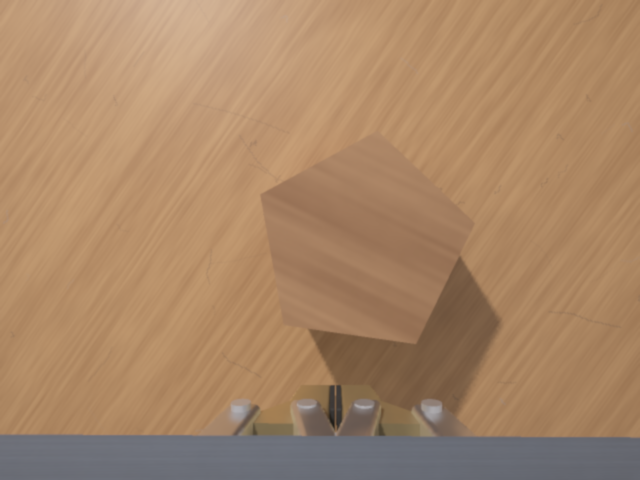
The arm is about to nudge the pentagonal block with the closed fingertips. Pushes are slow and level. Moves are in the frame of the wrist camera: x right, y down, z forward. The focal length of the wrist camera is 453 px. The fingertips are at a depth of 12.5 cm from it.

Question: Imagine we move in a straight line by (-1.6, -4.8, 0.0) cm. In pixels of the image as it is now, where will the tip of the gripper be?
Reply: (279, 251)

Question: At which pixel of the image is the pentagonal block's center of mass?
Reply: (358, 242)

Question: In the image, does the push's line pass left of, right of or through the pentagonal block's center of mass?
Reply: Left of it

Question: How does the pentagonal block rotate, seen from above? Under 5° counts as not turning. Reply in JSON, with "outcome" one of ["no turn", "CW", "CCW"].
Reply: {"outcome": "CW"}
